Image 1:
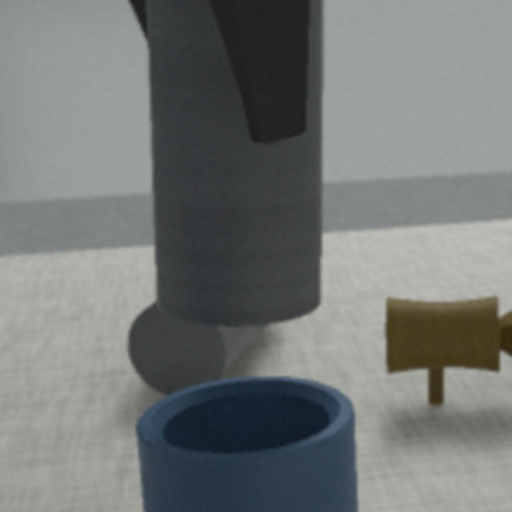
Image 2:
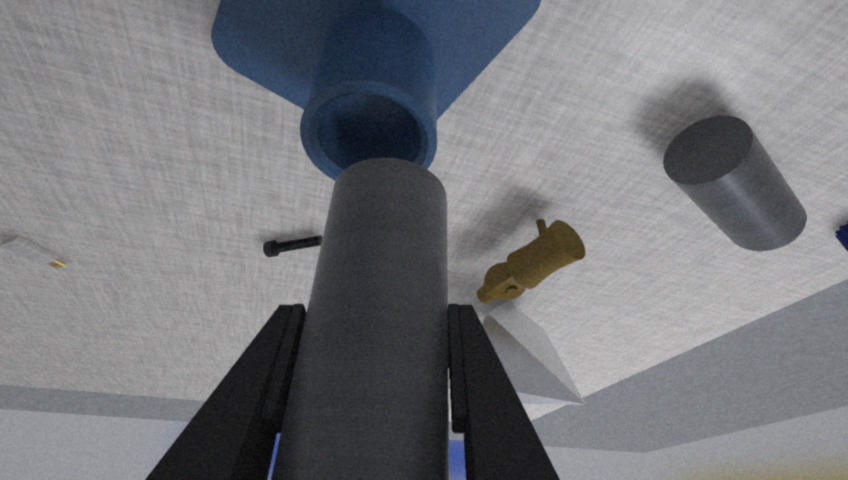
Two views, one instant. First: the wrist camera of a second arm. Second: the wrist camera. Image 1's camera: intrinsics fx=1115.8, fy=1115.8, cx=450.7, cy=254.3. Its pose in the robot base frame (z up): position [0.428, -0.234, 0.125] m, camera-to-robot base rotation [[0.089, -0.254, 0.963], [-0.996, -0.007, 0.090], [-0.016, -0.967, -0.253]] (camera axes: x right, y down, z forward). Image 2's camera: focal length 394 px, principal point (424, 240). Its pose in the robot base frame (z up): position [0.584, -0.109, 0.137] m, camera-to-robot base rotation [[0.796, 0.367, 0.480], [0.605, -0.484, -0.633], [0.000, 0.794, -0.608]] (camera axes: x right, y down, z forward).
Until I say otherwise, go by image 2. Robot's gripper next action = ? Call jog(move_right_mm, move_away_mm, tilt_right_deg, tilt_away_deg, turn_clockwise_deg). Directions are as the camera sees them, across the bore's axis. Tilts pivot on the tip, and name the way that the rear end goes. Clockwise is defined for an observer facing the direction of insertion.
jog(-7.3, -1.6, 1, -3, 0)
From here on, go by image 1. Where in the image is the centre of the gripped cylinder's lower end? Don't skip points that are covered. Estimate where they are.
(240, 301)
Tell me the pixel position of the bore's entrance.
(246, 413)
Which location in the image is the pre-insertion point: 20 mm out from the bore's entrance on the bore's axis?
(239, 310)
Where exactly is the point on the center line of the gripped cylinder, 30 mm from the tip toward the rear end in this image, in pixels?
(238, 142)
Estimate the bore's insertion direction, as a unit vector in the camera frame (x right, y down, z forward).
[0.02, 0.97, 0.25]
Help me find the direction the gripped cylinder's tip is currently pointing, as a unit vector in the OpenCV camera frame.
[-0.04, 0.97, 0.25]
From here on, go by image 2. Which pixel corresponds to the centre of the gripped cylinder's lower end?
(390, 199)
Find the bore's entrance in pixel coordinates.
(369, 144)
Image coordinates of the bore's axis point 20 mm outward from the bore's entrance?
(363, 193)
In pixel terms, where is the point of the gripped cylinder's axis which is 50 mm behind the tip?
(370, 394)
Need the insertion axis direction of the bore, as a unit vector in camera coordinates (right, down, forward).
[0.00, -0.79, 0.61]
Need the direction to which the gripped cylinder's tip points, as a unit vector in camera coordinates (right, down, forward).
[0.03, -0.82, 0.57]
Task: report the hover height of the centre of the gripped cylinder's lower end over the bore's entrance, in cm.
2.0 cm
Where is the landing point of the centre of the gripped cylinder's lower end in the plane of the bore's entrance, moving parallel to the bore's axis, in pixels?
(393, 151)
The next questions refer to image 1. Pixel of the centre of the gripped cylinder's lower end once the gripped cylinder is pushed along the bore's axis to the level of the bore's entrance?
(246, 398)
